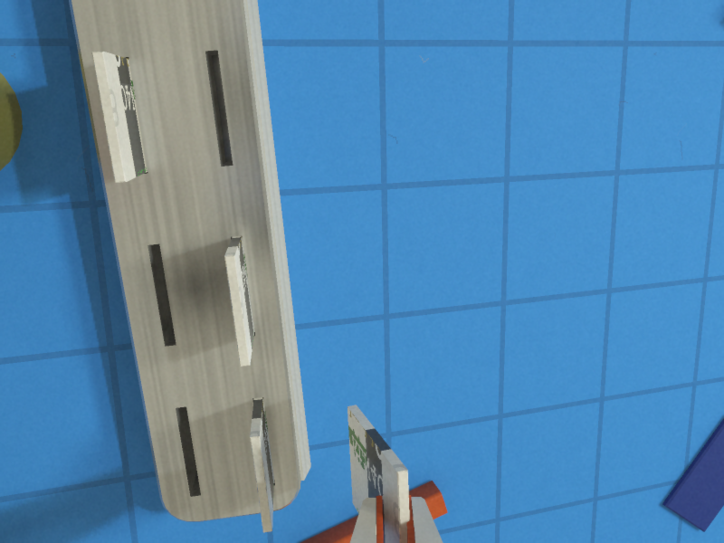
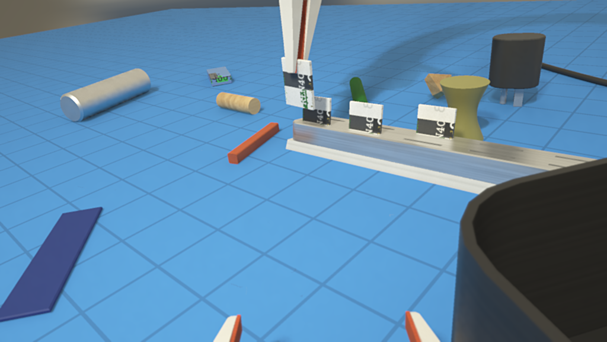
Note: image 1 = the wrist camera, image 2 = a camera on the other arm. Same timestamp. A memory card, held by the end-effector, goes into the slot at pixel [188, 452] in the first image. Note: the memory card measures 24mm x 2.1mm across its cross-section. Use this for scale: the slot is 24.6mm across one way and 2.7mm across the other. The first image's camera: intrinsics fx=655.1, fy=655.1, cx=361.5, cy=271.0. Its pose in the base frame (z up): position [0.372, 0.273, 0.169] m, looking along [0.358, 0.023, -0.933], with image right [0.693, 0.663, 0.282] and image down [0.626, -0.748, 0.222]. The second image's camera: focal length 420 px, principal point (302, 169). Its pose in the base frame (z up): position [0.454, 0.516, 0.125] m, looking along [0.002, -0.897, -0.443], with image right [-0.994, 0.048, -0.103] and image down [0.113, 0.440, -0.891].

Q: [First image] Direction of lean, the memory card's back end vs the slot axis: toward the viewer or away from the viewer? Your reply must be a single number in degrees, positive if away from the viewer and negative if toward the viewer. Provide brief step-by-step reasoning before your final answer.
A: Leading end at (354, 454)
30 mm back along its center line: (401, 525)
If it were straight, that would be at (370, 537)
The difference has a component of 10.1 px toward the viewer
At about 4.73 px/mm, that's 10.1 / 4.73 = 2.1 mm
Its back end leans asin(2.1 / 30) = 4° that way, so its leading end points away from the viewer
=> -4
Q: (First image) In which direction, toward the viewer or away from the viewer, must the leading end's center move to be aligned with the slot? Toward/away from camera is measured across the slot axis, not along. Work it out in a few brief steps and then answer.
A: The first image: leading end at (354, 454), slot at (188, 452)
The second image: leading end at (300, 106), slot at (331, 119)
Let g be the gap along the axis, d the offset away from the first image's camera, and s the offset to the right in the first image
s ≈ 39.1 mm
In the first image it looks -7.3 mm out along the axis: 0.5 g + 0.84 d - 0.19 s = -7.3
In the second image it looks 8.0 mm out along the axis: 0.98 g + 0.14 d - 0.15 s = 8.0
Solving: g = 15.4 mm, d = -9.0 mm
=> Away
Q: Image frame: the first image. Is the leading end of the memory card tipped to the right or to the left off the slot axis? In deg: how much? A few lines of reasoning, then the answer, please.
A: Leading end at (354, 454)
30 mm back along its center line: (401, 525)
If it were straight, that would be at (370, 537)
The difference has a component of 30.1 px to the right
At about 5.31 px/mm, that's 30.1 / 5.31 = 5.7 mm
Its back end leans asin(5.7 / 30) = 11° that way, so its leading end points to the left
=> 11 degrees left
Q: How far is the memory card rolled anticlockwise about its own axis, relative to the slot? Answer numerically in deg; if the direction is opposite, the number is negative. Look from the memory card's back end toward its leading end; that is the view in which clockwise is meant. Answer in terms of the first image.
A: -3
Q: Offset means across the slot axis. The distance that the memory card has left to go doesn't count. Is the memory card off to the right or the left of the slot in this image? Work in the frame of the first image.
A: The right
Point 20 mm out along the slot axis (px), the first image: (175, 499)
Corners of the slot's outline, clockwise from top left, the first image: (175, 408), (186, 406), (201, 495), (190, 496)
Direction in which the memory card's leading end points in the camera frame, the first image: [-0.30, -0.18, 0.94]
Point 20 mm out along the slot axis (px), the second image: (332, 92)
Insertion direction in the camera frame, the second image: [-0.01, 0.95, 0.32]
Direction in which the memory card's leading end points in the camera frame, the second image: [0.09, 0.87, 0.48]
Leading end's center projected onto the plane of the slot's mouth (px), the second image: (300, 128)
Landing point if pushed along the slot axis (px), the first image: (348, 423)
